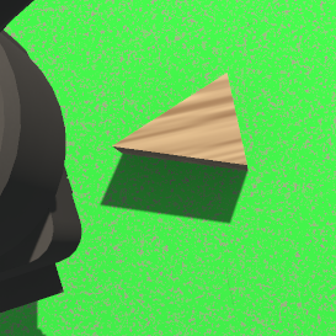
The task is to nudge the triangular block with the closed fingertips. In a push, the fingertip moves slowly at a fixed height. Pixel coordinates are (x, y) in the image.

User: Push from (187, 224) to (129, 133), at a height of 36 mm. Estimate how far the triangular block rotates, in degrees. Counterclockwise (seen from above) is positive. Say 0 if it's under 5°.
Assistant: -28
